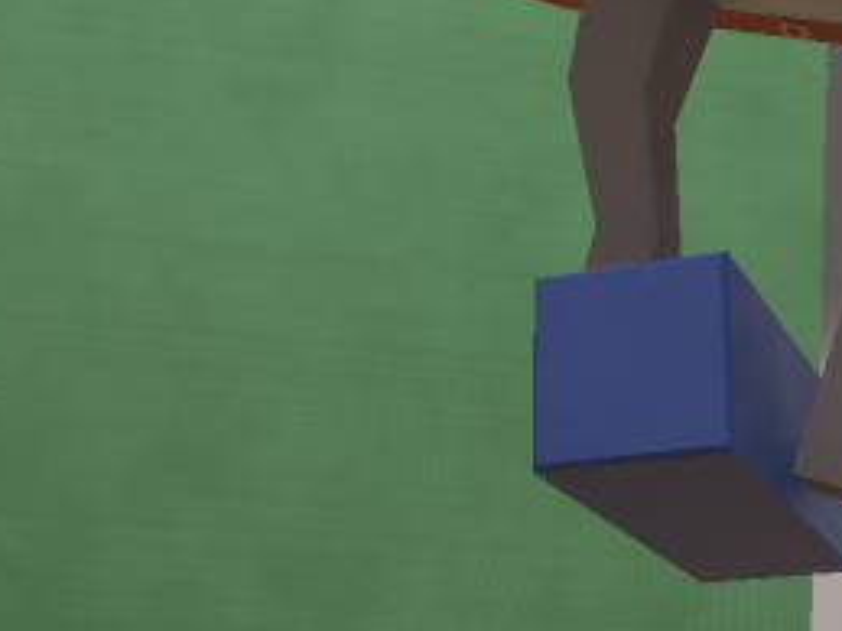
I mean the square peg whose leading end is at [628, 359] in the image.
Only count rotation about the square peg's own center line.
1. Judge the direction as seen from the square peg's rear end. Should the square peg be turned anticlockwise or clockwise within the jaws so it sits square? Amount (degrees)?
21.2° anticlockwise
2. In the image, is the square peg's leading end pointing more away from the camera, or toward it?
Toward
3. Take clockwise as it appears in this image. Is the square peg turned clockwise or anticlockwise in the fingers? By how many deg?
21.2° anticlockwise
